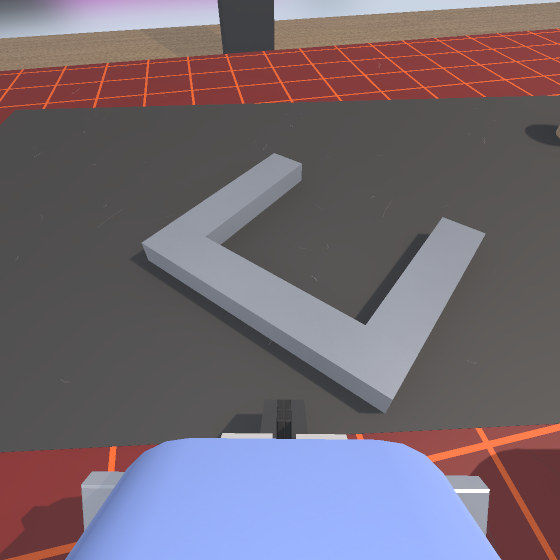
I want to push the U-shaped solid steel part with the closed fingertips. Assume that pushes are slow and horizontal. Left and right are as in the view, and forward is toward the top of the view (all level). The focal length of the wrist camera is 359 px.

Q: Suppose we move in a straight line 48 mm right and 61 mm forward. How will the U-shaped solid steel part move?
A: It slides, and turns counterclockwise by about 25° (seen from above).

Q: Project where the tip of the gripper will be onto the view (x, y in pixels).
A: [380, 294]

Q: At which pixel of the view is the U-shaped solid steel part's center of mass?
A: [300, 261]
